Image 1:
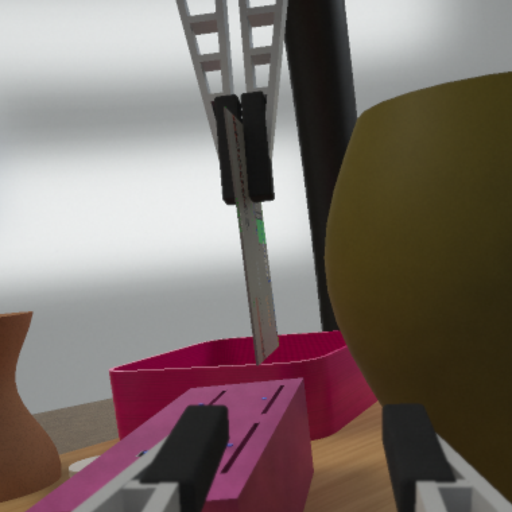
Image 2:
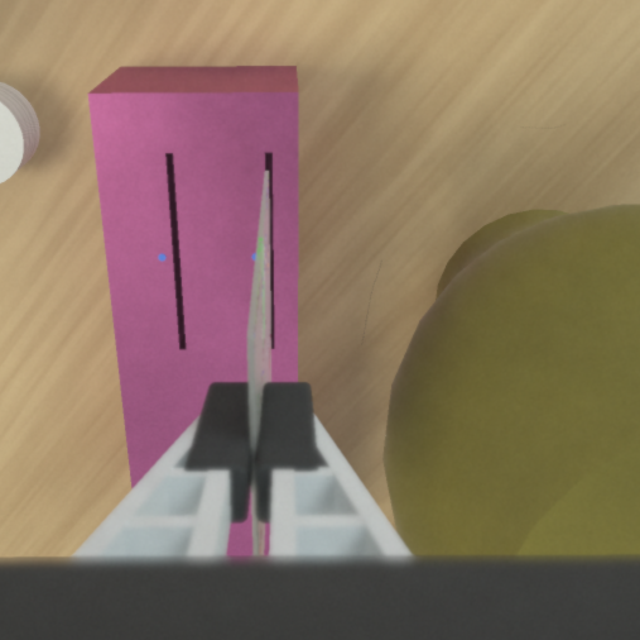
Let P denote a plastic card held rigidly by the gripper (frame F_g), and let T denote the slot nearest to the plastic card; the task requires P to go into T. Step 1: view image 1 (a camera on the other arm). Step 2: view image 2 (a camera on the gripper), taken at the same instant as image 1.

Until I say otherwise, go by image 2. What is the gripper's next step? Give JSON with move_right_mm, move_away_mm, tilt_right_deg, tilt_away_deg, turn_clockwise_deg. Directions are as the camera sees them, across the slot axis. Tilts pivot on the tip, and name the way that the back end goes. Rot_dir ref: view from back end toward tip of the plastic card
{"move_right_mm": 0.1, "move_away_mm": 0.5, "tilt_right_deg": 0, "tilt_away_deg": 0, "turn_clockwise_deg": 0}
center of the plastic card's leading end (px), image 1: (268, 355)
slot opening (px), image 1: (274, 398)
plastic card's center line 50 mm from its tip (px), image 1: (252, 222)
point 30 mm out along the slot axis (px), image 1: (264, 320)
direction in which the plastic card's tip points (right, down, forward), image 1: [0.11, 0.98, 0.15]
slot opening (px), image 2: (270, 256)
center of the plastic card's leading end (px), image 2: (268, 279)
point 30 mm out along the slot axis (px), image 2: (267, 303)
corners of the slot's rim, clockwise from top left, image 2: (264, 154), (272, 154), (274, 347), (267, 347)
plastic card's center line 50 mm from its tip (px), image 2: (262, 379)
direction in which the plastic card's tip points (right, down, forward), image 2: [0.01, -0.45, 0.89]
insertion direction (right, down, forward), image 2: [0.00, -0.45, 0.89]
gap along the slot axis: 16.7 mm
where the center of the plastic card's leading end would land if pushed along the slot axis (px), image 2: (269, 254)
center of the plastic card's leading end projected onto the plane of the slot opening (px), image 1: (273, 397)
